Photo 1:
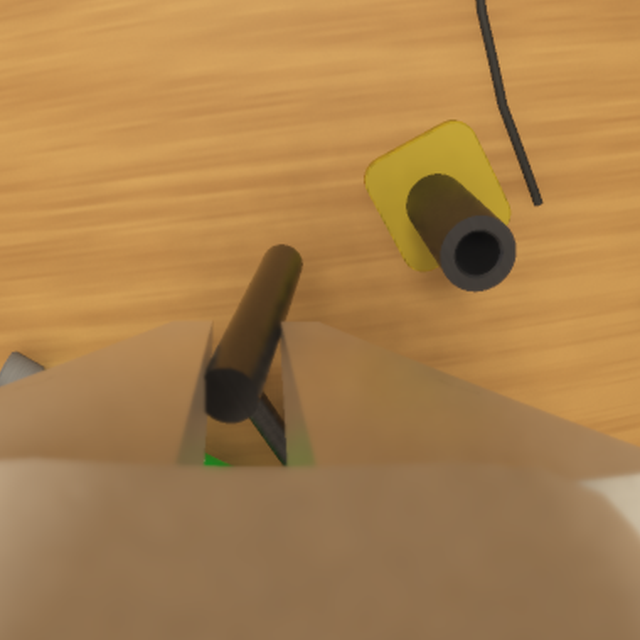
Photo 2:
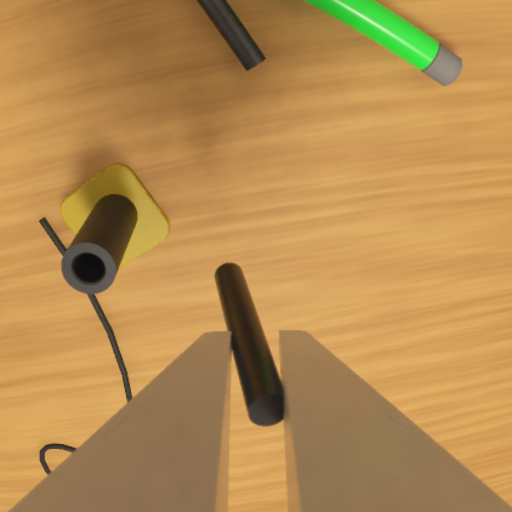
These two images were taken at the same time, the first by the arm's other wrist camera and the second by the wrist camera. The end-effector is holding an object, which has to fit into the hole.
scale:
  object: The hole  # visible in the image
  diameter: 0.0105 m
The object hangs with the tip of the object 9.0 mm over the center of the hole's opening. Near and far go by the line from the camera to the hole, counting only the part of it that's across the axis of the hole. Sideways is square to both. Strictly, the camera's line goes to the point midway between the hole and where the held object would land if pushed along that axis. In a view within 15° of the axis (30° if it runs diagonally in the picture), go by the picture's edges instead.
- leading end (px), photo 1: (282, 264)
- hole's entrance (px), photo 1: (478, 254)
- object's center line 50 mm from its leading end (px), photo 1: (240, 364)
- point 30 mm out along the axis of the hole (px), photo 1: (517, 301)
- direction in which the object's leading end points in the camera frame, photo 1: [0.15, -0.23, 0.96]
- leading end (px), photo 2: (228, 275)
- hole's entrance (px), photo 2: (88, 269)
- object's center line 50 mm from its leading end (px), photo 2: (259, 379)
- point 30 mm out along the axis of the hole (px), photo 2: (64, 318)
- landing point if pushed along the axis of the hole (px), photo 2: (228, 262)
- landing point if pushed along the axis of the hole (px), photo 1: (282, 251)
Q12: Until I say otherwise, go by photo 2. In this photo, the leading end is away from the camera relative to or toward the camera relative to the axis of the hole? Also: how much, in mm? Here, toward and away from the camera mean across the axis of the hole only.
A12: toward, 14.2 mm
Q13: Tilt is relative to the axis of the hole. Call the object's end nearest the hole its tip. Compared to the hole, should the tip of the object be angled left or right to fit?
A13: Right.
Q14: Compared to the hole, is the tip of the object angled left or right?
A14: Left.
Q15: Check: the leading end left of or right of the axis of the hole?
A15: right
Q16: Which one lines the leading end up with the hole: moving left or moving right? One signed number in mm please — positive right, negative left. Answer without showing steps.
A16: -42.4
